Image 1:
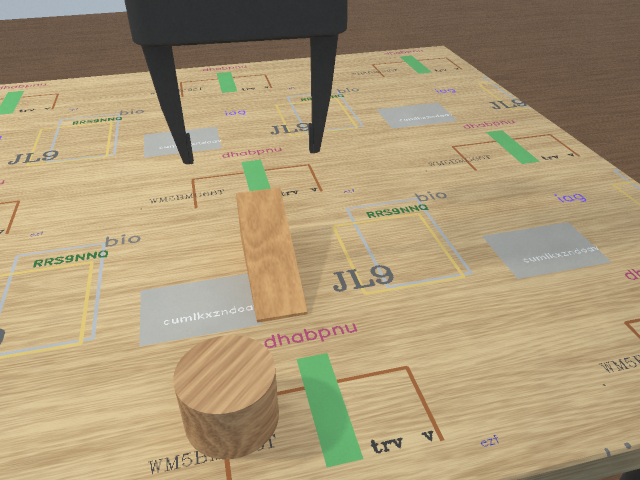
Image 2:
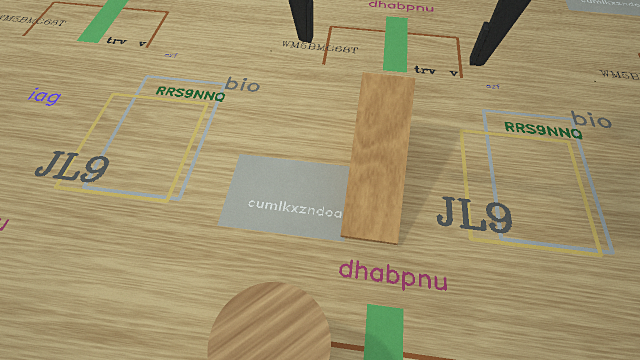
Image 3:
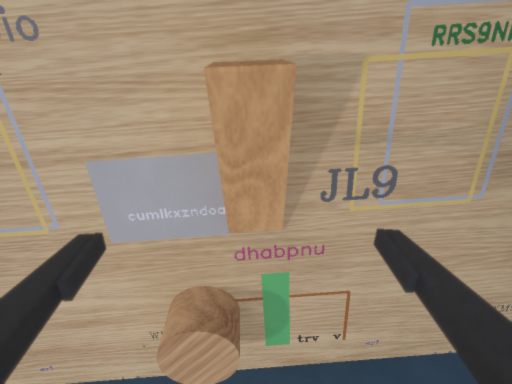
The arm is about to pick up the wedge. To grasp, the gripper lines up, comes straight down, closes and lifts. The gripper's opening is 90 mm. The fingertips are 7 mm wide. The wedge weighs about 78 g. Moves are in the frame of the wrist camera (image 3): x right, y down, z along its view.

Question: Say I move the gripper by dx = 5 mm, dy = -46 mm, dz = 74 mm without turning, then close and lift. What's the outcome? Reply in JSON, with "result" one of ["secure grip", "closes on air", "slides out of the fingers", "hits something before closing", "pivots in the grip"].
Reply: {"result": "secure grip"}
